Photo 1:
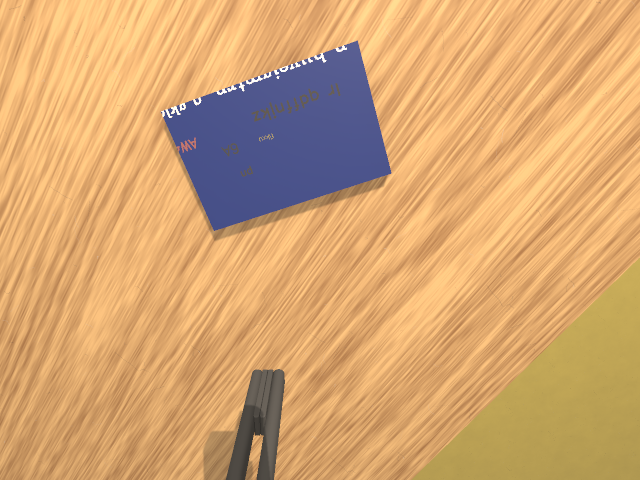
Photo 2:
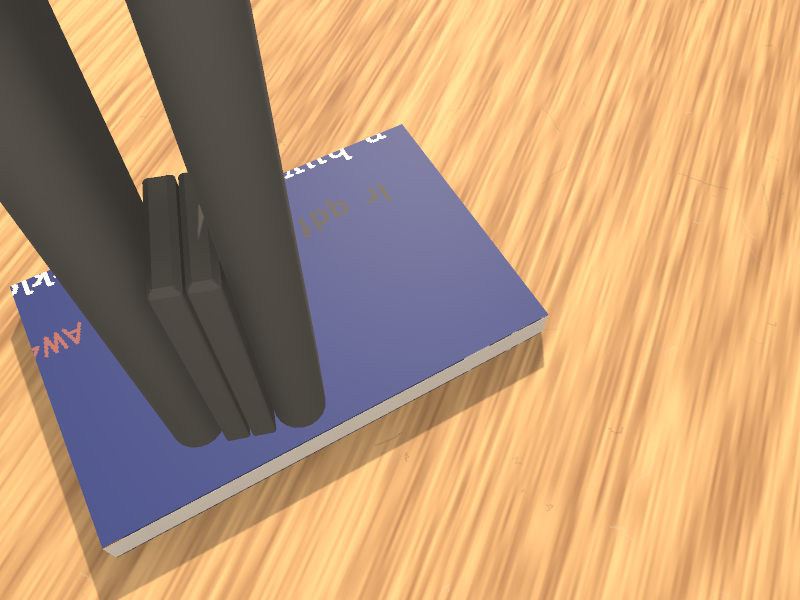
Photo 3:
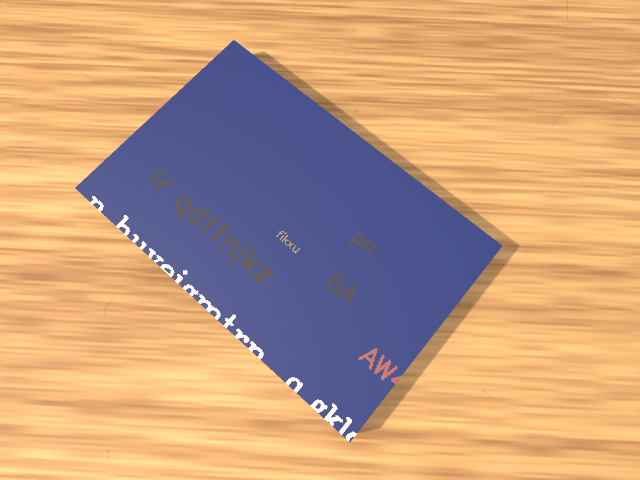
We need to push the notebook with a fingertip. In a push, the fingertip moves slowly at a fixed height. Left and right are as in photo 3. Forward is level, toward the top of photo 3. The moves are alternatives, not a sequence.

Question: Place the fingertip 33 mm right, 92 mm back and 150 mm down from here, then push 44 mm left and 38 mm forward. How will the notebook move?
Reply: It slides, and turns counterclockwise by about 10° (seen from above).

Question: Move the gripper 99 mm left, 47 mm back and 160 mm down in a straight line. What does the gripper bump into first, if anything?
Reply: The notebook

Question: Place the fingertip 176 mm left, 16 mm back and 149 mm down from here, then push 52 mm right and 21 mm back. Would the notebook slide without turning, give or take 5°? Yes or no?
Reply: Yes

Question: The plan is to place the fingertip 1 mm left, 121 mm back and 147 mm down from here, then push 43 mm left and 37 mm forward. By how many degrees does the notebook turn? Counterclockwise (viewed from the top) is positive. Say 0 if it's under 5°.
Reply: 0

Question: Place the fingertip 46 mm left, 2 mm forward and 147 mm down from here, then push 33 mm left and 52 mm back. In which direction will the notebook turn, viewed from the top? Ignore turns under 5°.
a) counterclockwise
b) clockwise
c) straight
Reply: c

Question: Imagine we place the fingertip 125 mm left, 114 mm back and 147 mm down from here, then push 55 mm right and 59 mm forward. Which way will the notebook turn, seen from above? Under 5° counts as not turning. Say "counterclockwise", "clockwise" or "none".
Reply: counterclockwise

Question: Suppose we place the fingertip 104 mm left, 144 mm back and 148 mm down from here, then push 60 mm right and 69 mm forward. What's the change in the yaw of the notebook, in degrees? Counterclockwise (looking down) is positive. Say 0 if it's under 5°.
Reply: 30

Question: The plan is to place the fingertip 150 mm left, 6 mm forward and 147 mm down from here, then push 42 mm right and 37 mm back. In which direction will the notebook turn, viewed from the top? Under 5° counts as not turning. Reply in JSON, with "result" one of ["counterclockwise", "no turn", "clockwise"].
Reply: {"result": "no turn"}

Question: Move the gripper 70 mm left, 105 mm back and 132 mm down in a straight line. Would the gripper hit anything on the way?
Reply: No
